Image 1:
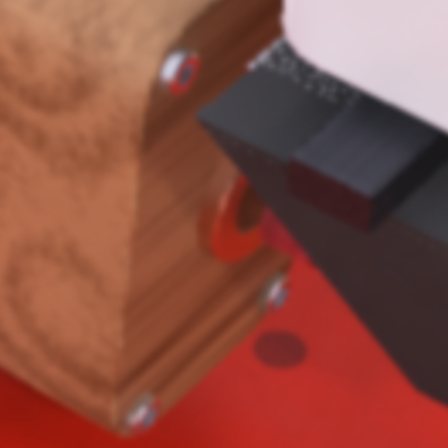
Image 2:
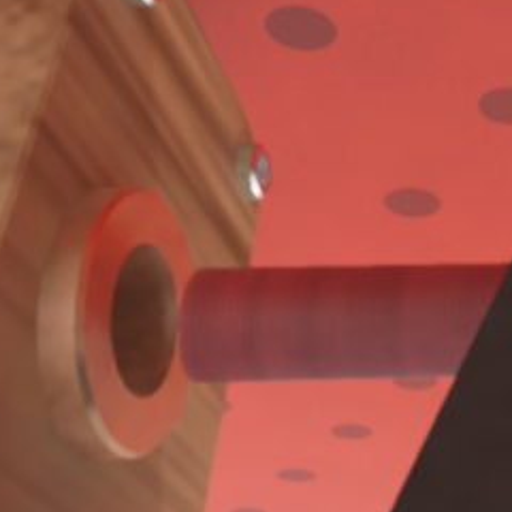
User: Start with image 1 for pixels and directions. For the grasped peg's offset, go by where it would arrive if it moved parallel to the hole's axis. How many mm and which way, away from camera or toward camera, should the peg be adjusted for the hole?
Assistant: 0.9 mm away from the camera.
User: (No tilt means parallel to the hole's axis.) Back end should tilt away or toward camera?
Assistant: away
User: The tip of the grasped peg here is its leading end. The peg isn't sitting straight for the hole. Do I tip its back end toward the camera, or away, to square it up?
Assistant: Away
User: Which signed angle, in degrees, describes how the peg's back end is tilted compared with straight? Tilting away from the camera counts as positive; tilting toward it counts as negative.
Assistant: -2°
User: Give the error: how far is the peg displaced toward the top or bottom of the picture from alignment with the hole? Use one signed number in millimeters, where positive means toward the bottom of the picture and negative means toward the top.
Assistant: +0.9 mm
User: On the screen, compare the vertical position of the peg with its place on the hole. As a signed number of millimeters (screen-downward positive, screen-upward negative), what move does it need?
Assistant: -0.9 mm
